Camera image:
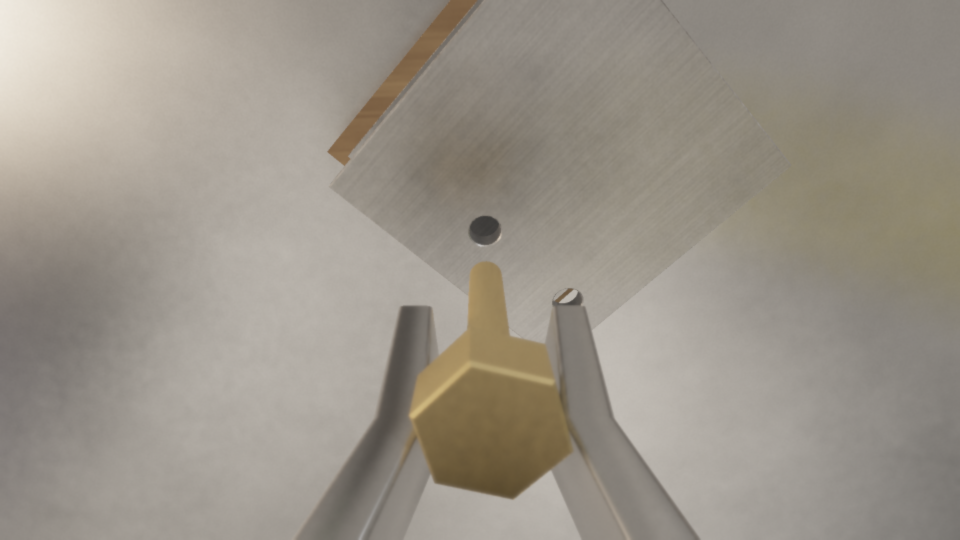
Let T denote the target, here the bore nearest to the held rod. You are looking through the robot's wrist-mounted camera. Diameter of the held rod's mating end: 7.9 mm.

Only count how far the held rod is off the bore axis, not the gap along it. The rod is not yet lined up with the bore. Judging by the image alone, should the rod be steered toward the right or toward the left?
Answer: Toward the right

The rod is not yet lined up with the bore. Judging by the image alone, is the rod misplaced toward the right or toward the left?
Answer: Toward the left

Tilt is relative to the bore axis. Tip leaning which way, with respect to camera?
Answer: Away from the camera.

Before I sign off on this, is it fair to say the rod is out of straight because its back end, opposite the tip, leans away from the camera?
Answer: No
